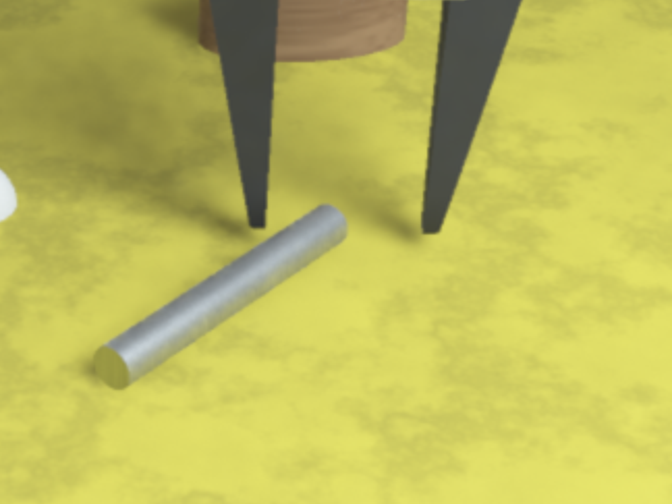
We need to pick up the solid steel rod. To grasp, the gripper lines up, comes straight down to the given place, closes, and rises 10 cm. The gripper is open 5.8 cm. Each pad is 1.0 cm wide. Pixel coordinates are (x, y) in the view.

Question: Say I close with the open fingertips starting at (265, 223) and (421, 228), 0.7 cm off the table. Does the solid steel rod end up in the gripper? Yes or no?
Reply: No
